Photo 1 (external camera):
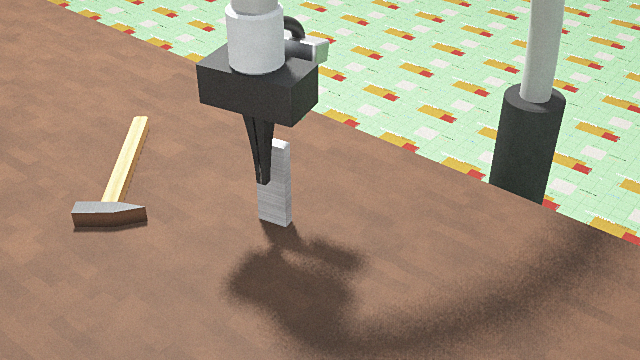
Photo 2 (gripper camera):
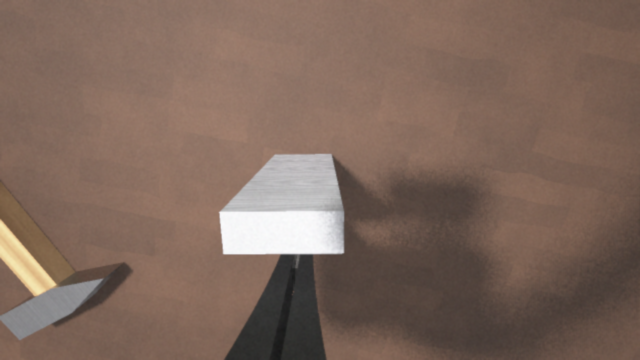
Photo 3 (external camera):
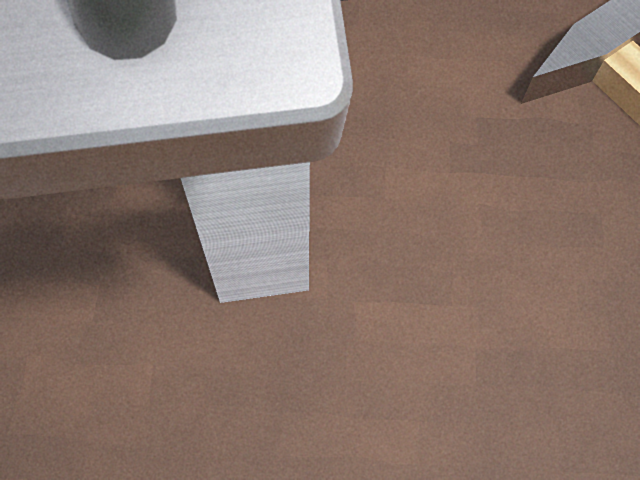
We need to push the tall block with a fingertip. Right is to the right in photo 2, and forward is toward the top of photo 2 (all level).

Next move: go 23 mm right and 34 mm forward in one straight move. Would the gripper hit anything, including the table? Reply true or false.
true
